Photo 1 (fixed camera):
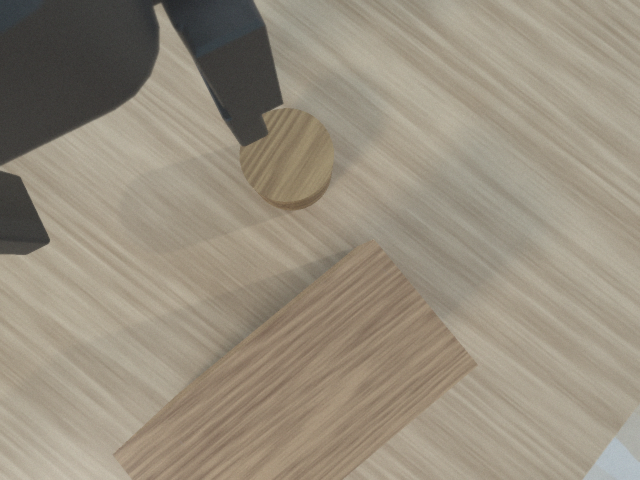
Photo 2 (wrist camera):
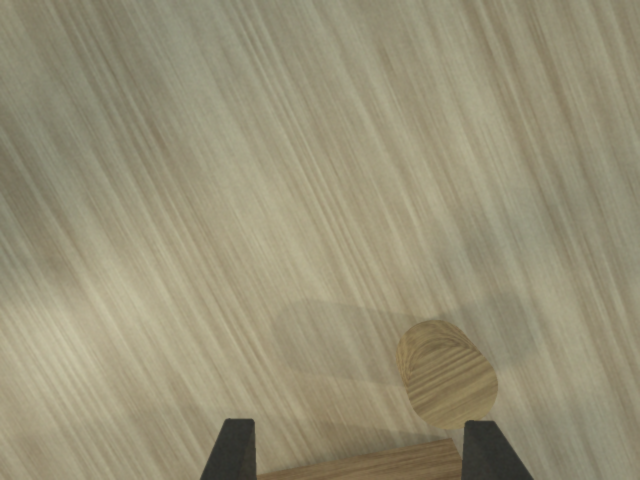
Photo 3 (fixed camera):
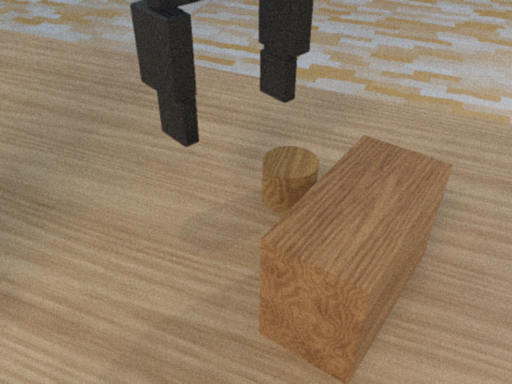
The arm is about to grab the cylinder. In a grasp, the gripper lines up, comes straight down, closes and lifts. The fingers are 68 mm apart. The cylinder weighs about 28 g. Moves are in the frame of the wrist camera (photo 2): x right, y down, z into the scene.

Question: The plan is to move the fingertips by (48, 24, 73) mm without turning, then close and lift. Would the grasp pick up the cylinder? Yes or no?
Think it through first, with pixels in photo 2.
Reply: Open fingertips: (370, 422) and (503, 423)
Their height above the table: 19 mm
Way in: clear.
The fingers overlap it by 15 mm from their tips.
They meet a corner or a slope.
That's too steep for friction to hold.
Answer: No

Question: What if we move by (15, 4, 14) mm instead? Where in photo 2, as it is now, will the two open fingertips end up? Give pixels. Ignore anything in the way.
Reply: (303, 443) and (490, 445)

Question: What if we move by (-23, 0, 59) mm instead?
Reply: (227, 385) and (368, 386)

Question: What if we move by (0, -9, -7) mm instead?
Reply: (252, 436) and (470, 438)

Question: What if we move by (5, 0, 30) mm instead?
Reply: (280, 412) and (447, 413)

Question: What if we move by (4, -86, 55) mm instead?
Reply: (283, 207) and (427, 206)
